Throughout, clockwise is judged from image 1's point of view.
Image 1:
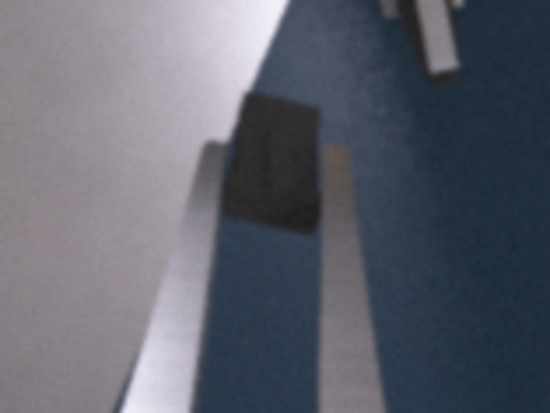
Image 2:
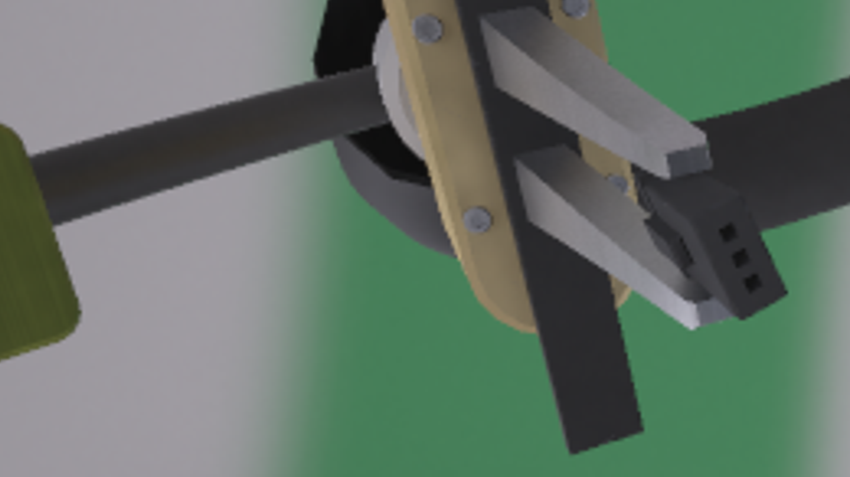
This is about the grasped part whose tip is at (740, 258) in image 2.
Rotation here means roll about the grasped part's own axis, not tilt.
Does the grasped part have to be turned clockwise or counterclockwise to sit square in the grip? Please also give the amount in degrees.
Counterclockwise, 14.8 degrees
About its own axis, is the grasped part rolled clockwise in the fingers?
Yes
